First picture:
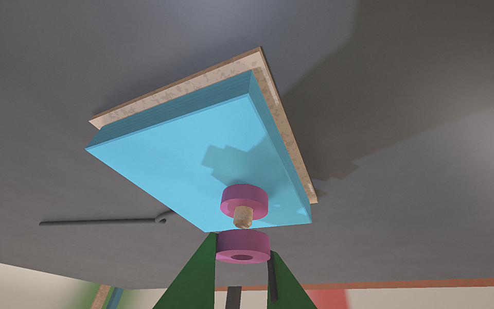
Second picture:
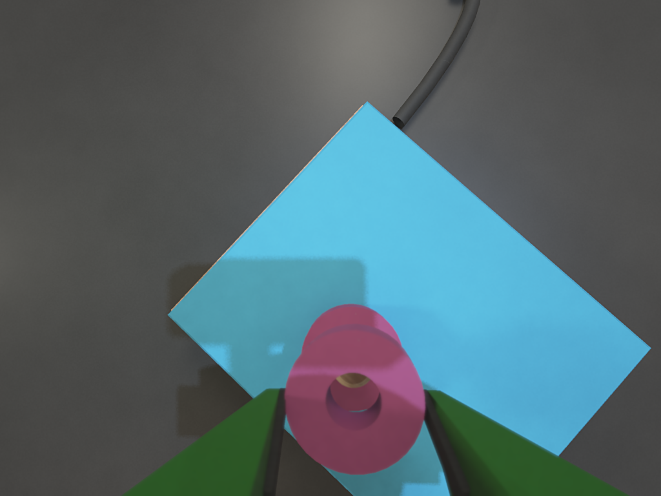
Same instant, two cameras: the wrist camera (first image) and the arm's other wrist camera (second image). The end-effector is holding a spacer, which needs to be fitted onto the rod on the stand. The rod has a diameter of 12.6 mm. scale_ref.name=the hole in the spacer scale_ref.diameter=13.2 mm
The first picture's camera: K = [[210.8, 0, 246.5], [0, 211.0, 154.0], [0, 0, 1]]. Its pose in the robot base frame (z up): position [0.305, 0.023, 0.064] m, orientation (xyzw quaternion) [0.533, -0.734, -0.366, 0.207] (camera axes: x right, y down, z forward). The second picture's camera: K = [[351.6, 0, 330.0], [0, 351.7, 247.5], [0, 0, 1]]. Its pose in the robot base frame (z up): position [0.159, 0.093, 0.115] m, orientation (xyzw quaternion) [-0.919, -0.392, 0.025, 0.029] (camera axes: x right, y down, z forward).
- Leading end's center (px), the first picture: (242, 238)
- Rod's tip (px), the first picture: (242, 226)
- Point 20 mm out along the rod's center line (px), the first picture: (238, 259)
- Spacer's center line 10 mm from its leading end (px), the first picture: (242, 255)
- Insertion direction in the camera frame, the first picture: [0.09, -0.76, 0.65]
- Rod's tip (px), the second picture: (353, 367)
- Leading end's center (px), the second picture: (354, 386)
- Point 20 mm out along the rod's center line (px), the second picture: (357, 390)
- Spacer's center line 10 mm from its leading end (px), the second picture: (353, 399)
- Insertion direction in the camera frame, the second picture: [0.02, 0.07, 1.00]
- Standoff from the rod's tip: 8.5 mm
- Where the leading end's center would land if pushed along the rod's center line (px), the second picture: (353, 377)
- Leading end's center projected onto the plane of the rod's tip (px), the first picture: (243, 224)

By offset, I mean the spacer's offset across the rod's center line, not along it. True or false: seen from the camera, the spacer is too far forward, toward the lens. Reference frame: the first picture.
True

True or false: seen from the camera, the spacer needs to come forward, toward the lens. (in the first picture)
False

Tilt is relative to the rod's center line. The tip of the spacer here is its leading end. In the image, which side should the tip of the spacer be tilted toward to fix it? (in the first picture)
Right

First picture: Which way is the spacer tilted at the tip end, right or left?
Left

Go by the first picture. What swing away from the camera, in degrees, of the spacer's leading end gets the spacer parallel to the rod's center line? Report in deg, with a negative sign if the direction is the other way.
2

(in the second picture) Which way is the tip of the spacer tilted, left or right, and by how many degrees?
Right, 4 degrees
